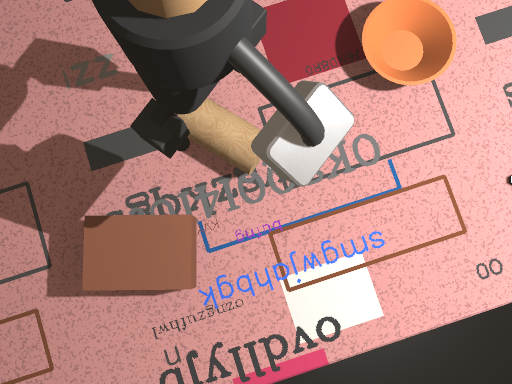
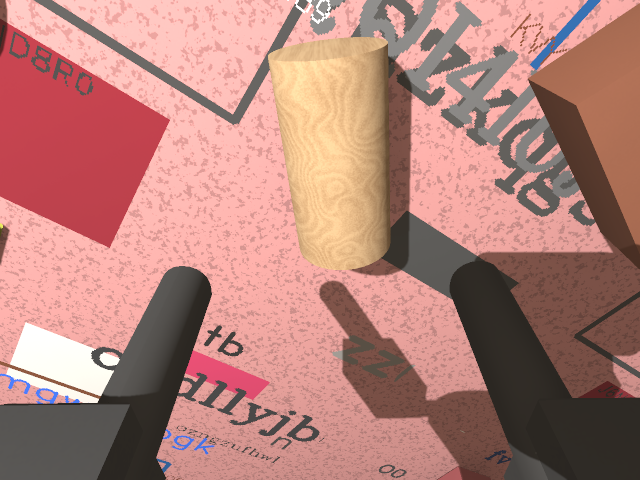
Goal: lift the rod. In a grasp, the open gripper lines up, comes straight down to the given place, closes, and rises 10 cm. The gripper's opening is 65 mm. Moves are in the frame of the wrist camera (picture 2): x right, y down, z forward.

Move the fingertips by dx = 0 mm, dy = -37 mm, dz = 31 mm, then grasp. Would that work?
No.
